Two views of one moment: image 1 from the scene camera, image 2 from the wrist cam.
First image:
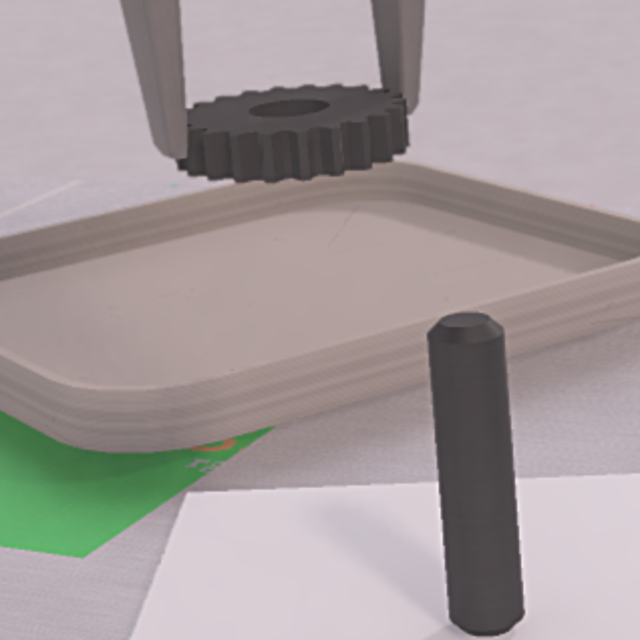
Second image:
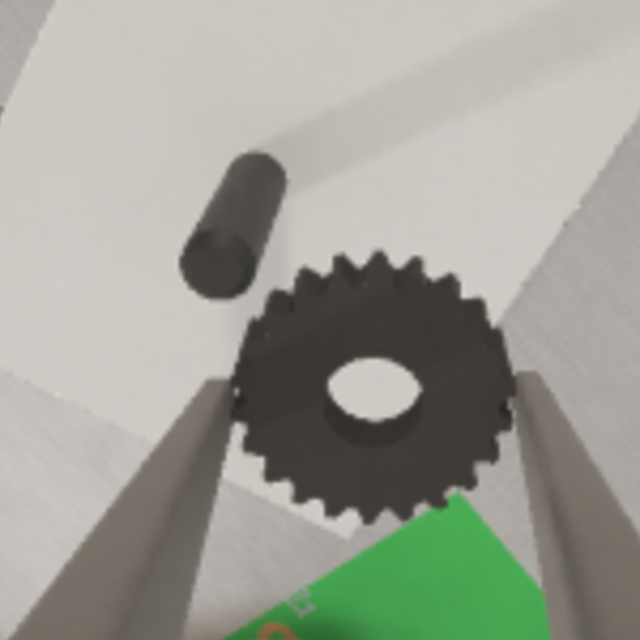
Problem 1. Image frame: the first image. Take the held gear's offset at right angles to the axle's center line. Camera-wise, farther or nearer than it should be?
Nearer
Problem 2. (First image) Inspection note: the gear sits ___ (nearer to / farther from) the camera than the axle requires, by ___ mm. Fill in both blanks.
Nearer to, 7.9 mm
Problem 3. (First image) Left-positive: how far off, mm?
23.7 mm
